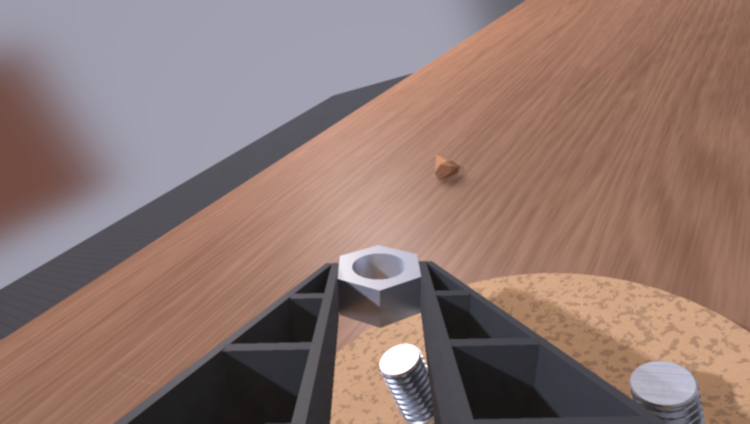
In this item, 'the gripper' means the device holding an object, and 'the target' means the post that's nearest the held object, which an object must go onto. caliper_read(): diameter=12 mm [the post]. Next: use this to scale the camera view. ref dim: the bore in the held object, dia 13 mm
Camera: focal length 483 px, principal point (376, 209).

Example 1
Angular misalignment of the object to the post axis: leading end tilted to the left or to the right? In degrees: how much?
left, 20 deg
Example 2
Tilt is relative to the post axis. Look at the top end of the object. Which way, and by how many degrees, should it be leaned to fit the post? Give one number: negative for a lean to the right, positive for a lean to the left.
+20°
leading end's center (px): (379, 301)
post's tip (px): (399, 358)
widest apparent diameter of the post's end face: 44 px
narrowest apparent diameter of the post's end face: 28 px
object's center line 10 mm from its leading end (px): (378, 266)
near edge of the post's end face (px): (405, 372)
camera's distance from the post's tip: 13.3 cm
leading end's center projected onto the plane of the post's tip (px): (405, 357)
